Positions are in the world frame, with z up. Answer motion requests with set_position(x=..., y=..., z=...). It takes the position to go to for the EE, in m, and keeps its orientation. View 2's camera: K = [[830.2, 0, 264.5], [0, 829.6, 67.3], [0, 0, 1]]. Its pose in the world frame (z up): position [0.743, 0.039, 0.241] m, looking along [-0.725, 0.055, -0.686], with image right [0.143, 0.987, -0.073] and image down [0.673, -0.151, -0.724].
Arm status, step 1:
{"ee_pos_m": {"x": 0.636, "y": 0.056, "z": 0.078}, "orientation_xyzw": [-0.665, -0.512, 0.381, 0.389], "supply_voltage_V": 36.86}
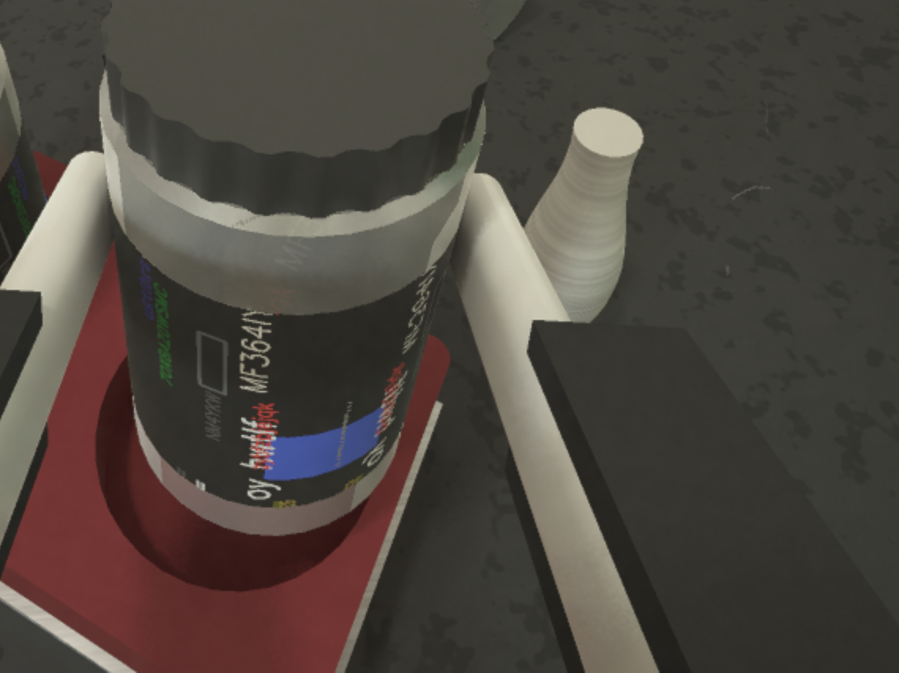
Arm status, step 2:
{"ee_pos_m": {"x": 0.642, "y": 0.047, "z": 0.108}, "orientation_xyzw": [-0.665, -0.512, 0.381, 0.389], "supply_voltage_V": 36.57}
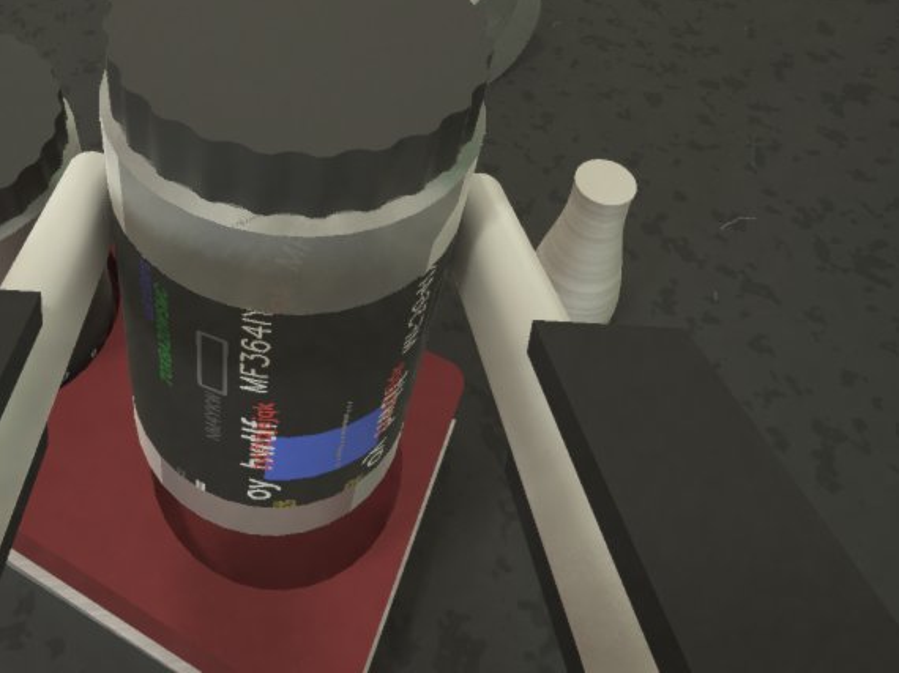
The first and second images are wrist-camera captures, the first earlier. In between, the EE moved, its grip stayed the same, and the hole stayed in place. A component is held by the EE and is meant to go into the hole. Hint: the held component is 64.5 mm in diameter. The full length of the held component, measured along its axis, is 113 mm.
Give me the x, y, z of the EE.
{"x": 0.642, "y": 0.047, "z": 0.108}
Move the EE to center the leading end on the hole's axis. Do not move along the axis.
set_position(x=0.639, y=0.051, z=0.108)
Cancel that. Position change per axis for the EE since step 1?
{"x": 0.006, "y": -0.009, "z": 0.030}
